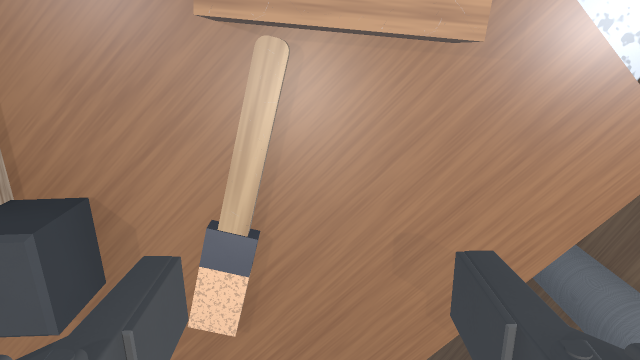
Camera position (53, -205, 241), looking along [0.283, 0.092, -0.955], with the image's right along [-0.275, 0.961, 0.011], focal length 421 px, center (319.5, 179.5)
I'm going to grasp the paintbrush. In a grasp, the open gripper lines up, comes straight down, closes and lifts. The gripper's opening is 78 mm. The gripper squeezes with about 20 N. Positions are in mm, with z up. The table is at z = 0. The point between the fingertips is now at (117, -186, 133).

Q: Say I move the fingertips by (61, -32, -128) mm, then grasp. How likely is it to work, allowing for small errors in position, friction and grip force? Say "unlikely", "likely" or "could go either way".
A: likely
